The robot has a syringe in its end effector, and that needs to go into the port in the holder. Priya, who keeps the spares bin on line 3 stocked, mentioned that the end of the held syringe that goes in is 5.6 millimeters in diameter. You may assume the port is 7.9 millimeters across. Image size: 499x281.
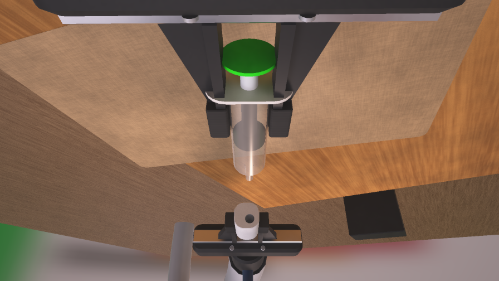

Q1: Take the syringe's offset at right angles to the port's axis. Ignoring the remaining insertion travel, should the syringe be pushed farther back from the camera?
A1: No.
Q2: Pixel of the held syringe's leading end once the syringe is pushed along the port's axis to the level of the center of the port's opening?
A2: [249, 212]
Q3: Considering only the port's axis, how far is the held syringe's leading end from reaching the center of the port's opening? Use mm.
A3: Unclear at this size: about 56 to 82 mm. A closer look would help.
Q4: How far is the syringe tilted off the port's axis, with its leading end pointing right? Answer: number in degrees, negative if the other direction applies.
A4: 0
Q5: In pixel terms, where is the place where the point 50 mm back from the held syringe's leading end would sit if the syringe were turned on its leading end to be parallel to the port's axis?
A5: [249, 135]
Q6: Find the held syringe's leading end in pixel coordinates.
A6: [249, 178]
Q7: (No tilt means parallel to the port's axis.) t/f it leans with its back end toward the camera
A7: false
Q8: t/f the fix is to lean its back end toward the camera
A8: true
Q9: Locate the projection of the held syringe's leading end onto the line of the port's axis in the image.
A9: [249, 185]
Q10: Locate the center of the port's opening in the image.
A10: [249, 218]
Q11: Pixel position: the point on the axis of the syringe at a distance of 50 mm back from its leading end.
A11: [249, 127]
